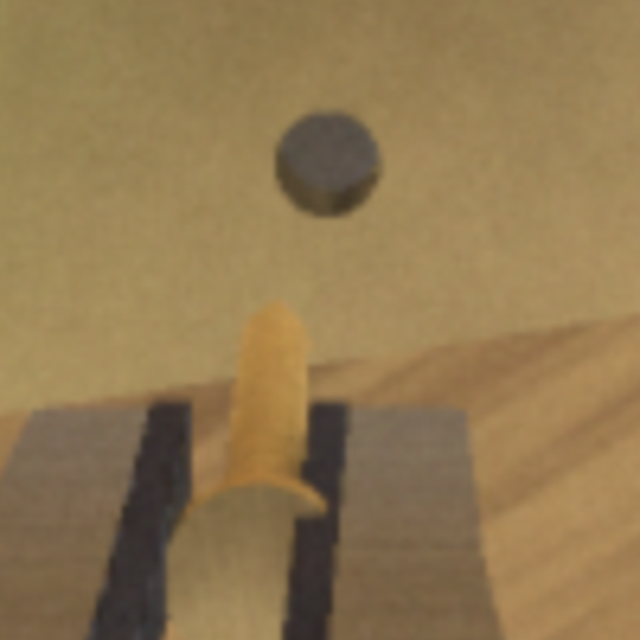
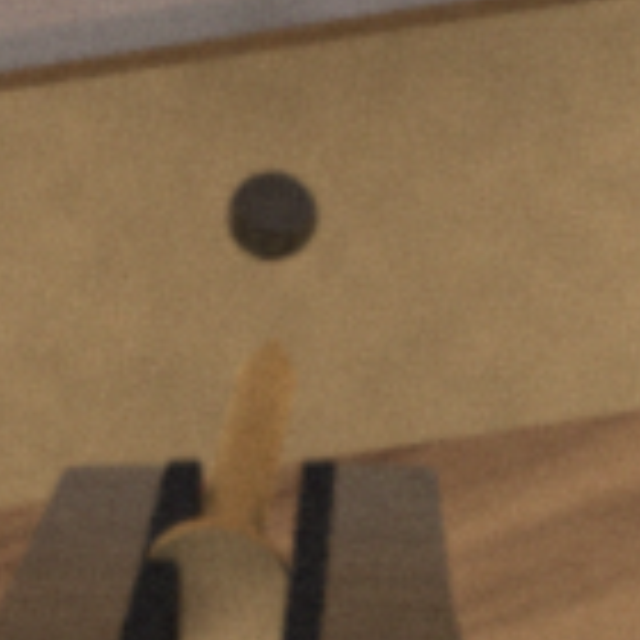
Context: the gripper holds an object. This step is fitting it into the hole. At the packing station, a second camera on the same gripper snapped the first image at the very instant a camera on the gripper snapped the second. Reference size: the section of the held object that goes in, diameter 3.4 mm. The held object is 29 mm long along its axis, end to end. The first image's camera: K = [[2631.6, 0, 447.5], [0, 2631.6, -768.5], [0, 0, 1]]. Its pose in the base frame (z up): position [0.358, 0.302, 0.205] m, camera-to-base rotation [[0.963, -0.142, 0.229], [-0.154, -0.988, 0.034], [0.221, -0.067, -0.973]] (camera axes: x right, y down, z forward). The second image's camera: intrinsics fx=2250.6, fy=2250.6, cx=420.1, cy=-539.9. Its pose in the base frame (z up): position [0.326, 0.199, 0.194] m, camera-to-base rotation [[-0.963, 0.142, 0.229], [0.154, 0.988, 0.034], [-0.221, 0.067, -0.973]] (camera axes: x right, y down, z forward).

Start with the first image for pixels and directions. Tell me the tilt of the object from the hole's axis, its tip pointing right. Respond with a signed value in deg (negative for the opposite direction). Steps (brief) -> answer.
Tip at (277, 304)
20 mm back along its center line: (264, 477)
If it were straight, that would be at (247, 476)
The difference has a component of 16.5 px right
At about 23.08 px/mm, that's 16.5 / 23.08 = 0.7 mm
Its rear end leans asin(0.7 / 20) = 2° that way, so its tip points left
Answer: -2

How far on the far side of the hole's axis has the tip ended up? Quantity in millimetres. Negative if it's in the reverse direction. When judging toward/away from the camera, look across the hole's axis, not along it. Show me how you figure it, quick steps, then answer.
The first image: tip at (277, 304), hole at (327, 164)
The second image: tip at (275, 341), hole at (272, 216)
Let g be the gap along the axis, d the offset away from the first image's camera, and s the offset to the right in the first image
s ≈ -1.5 mm
In the first image it looks 7.0 mm out along the axis: 0.3 g + 0.95 d + 0.01 s = 7.0
In the second image it looks 6.9 mm out along the axis: 0.36 g - 0.93 d + 0.02 s = 6.9
Solving: g = 21.1 mm, d = 0.7 mm
Answer: 0.7
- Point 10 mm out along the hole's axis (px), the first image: (319, 222)
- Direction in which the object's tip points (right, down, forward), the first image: [-0.04, 0.03, 1.00]
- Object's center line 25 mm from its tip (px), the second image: (223, 560)
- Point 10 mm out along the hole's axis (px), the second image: (262, 273)
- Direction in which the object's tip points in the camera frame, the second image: [0.04, -0.03, 1.00]
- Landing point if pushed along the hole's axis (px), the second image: (295, 211)
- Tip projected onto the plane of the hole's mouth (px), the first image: (300, 170)
